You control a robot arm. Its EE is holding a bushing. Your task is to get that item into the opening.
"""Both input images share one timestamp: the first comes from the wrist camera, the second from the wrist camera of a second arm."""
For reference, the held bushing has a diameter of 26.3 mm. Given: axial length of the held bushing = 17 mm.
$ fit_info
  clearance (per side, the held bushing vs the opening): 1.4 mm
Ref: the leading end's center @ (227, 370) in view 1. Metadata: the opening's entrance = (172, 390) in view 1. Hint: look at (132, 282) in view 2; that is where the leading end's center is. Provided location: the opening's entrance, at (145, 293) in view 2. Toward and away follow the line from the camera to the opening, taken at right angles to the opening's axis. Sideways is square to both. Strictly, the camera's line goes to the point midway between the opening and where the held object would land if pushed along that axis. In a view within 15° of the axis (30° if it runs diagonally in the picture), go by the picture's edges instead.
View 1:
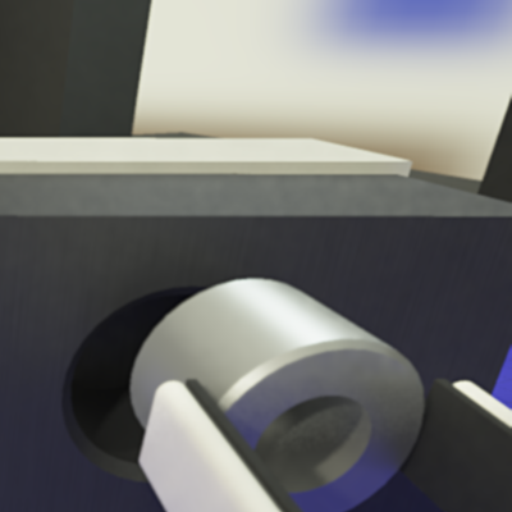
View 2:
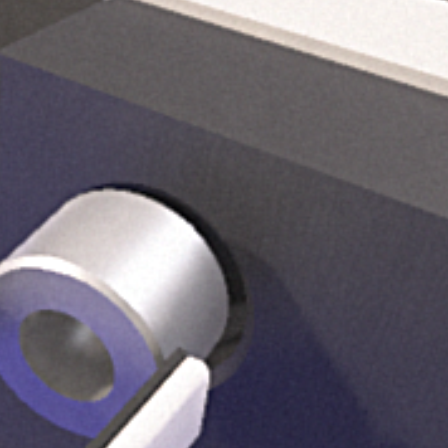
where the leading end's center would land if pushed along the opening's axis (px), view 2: (167, 253)

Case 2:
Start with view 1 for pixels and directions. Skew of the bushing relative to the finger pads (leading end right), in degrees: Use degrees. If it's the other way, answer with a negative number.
-4
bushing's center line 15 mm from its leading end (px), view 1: (302, 437)

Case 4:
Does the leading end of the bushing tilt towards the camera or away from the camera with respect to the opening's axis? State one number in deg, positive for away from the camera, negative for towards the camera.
-6

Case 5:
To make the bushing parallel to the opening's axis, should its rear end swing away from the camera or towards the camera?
towards
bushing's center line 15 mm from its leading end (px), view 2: (72, 349)
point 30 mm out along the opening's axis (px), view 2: (15, 406)
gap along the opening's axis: 8.8 mm
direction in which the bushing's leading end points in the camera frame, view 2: [0.54, -0.58, 0.61]
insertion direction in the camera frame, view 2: [0.60, -0.50, 0.62]
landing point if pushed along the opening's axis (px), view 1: (197, 342)
